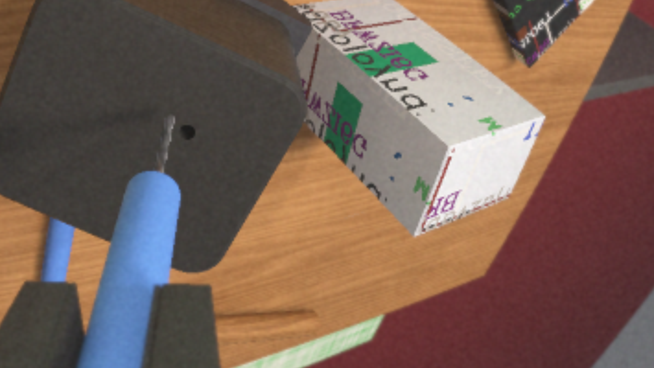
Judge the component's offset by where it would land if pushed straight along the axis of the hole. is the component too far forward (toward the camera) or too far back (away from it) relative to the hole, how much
too far forward, 4.5 mm

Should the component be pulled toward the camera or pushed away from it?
pushed

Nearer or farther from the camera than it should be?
nearer

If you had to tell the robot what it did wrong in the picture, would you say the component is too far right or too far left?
I'd say it's too far left.

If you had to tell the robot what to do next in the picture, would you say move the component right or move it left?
I'd say move it right.

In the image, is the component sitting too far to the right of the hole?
No
